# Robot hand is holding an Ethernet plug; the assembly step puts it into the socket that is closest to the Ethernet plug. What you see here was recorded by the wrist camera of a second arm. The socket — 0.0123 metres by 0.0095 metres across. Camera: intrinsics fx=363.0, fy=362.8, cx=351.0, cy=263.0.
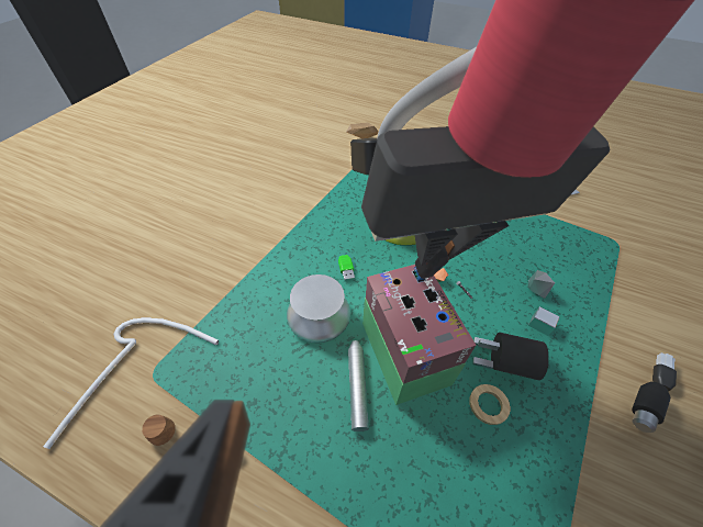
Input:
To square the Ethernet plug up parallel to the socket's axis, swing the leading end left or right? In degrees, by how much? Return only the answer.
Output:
right, 12 deg
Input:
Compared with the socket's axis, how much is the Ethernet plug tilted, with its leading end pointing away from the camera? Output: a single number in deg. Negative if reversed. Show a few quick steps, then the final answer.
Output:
Leading end at (418, 273)
50 mm back along its center line: (438, 253)
If it were straight, that would be at (429, 233)
The difference has a component of 13.3 px towards the camera
At about 0.96 px/mm, that's 13.3 / 0.96 = 13.9 mm
Its back end leans asin(13.9 / 50) = 16° that way, so its leading end points away from the camera
=> 16
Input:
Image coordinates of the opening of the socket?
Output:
(419, 275)
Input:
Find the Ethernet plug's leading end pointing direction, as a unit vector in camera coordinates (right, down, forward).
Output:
[-0.12, 0.34, 0.93]
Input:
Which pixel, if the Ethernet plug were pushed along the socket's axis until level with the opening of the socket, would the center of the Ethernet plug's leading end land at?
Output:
(418, 275)
